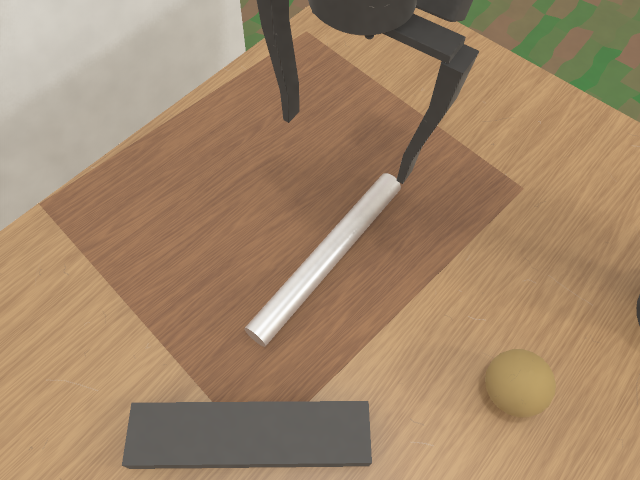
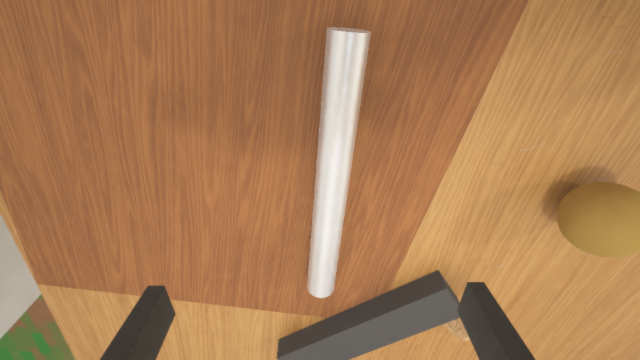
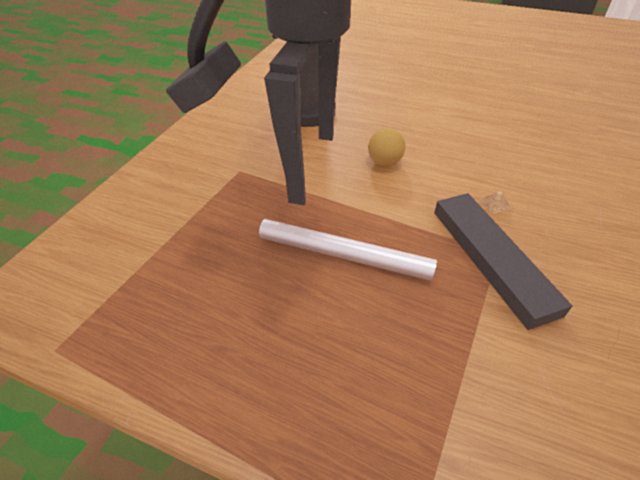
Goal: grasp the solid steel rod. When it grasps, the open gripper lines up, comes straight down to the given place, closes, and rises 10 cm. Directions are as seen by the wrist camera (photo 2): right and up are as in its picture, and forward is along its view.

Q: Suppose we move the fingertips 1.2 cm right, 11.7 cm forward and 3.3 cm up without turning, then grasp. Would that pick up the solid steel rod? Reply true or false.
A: true

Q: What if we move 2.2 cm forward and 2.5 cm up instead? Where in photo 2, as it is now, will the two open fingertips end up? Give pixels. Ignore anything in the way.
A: (197, 215) and (436, 213)
